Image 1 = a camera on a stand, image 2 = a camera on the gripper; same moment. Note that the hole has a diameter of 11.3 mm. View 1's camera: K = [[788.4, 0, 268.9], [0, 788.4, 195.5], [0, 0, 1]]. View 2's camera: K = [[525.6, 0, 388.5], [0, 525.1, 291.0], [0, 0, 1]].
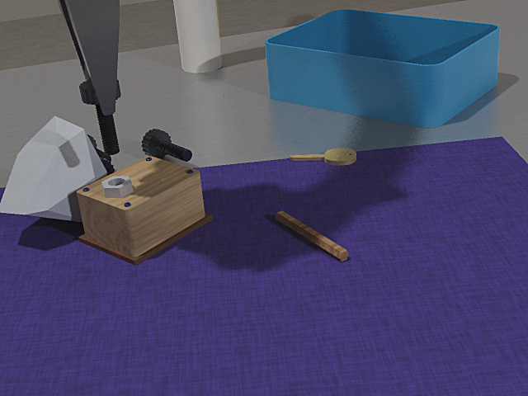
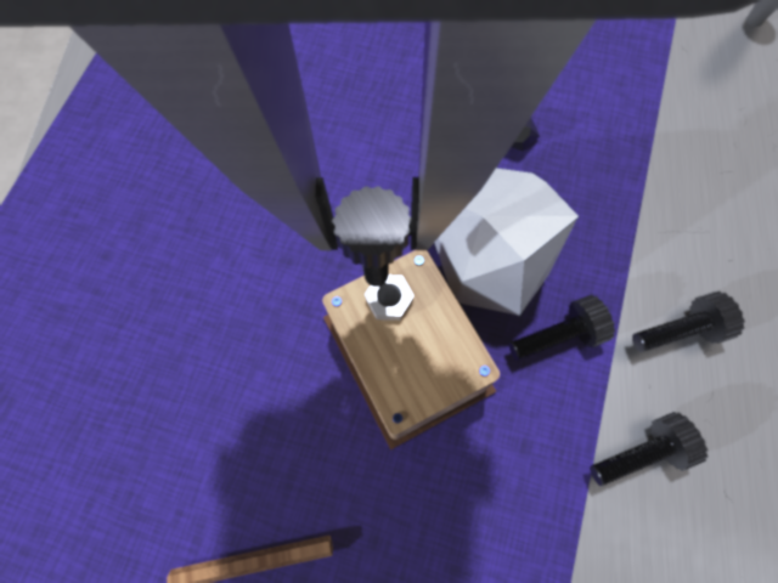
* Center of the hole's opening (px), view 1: [116, 181]
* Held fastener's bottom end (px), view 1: [112, 152]
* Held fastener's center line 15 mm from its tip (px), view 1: [107, 130]
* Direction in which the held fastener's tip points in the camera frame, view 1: [0.09, 0.89, 0.44]
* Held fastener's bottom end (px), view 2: [376, 275]
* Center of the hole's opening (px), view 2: [389, 295]
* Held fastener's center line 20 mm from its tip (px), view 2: [374, 255]
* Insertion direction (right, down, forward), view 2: [0.02, 0.33, 0.94]
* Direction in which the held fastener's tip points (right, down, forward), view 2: [0.01, 0.34, 0.94]
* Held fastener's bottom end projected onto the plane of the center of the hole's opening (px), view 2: [378, 294]
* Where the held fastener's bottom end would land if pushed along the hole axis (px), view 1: [117, 184]
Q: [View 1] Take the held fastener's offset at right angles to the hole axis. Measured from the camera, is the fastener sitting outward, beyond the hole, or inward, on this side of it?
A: Inward
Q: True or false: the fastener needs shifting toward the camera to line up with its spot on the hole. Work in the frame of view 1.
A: False
